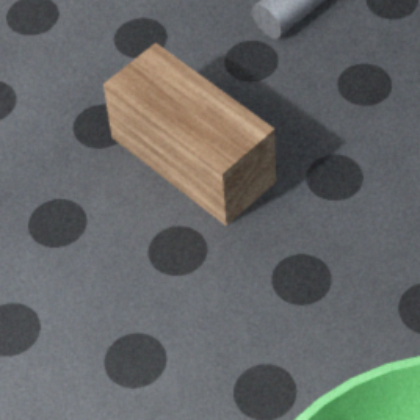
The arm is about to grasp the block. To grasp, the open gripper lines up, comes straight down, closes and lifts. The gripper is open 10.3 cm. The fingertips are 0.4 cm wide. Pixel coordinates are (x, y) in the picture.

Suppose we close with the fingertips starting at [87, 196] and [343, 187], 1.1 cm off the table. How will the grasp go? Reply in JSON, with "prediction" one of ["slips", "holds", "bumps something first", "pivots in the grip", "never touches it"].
{"prediction": "slips"}
